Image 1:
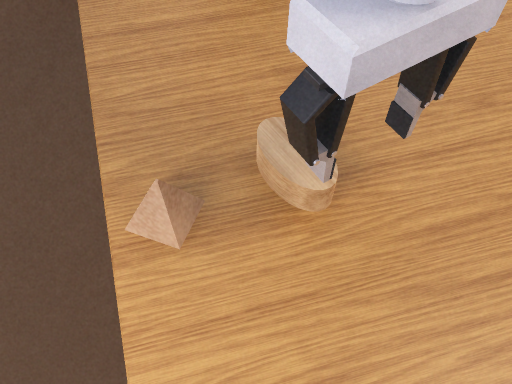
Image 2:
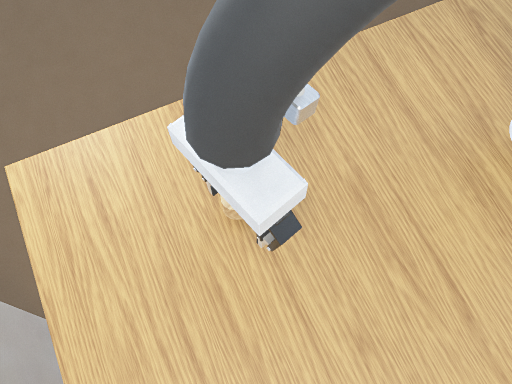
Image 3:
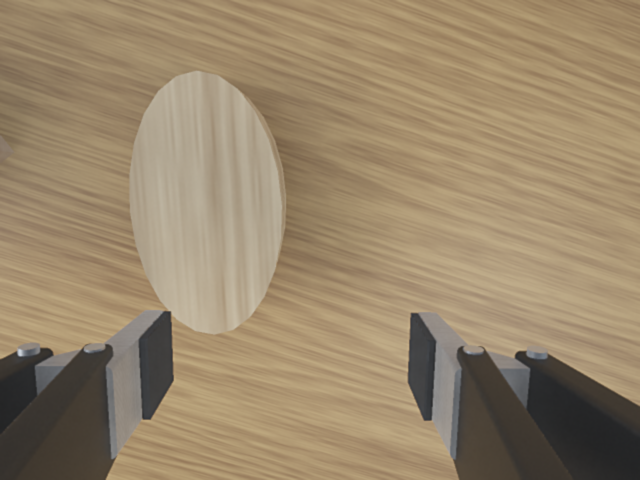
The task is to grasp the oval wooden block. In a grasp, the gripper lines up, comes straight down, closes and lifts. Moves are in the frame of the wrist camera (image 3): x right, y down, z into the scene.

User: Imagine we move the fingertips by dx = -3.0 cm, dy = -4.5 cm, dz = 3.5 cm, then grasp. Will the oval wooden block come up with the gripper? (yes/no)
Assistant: yes

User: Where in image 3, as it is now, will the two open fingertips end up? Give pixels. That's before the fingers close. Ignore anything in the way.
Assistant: [119, 206] and [312, 208]

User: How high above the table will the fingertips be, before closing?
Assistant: 1.5 cm

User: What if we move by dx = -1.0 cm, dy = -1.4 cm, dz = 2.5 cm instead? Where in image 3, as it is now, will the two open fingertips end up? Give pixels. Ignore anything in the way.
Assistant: [164, 292] and [368, 293]

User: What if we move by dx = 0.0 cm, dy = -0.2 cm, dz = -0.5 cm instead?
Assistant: [168, 344] and [411, 345]

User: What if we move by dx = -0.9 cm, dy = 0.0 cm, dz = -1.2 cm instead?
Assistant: [130, 354] and [384, 355]

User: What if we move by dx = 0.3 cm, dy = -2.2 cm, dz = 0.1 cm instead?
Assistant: [182, 274] and [416, 276]
